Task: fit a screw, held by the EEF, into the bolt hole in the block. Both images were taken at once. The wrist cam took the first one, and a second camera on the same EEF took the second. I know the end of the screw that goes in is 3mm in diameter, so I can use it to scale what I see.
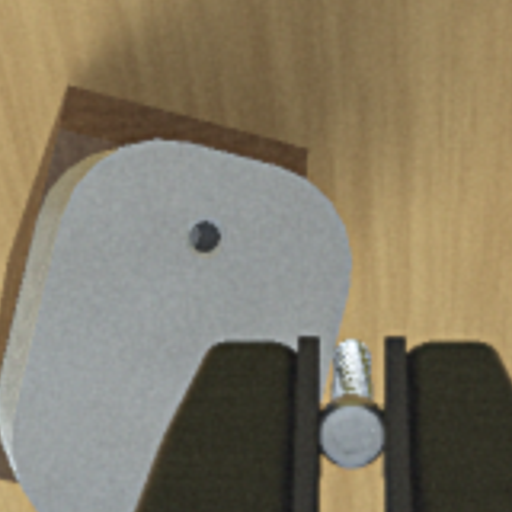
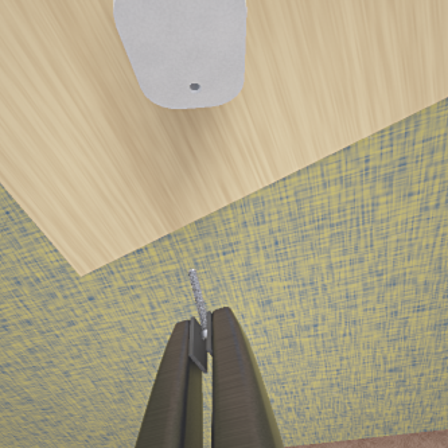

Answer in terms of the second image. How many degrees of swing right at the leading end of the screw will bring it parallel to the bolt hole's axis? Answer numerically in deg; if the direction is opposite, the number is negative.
+12
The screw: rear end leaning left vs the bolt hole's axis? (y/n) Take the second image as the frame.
No
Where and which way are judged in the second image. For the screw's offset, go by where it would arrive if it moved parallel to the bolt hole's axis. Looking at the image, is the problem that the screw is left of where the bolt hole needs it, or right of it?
It's left of it.
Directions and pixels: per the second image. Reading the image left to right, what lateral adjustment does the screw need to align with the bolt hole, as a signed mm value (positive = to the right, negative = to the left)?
+2 mm
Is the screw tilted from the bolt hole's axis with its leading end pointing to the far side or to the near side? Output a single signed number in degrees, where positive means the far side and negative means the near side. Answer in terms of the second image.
+13
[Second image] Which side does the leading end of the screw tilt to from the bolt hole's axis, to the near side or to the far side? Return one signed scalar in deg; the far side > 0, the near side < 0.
+13
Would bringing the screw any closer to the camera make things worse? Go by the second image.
Yes
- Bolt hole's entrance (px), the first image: (206, 237)
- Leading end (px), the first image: (351, 356)
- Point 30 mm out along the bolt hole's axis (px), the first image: (261, 243)
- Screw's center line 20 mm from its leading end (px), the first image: (351, 424)
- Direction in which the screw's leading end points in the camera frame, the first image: [0.00, -0.24, 0.97]
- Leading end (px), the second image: (192, 270)
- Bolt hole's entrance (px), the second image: (194, 88)
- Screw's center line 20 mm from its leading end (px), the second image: (206, 328)
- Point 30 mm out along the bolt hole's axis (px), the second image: (196, 172)
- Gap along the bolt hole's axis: 66 mm
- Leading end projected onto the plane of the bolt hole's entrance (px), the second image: (188, 71)
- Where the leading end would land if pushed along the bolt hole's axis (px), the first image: (199, 303)
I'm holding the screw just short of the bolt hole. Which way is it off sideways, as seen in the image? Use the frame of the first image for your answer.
Left.
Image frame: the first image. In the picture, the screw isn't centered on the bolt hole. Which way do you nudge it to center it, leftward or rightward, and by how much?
Rightward, 1 mm
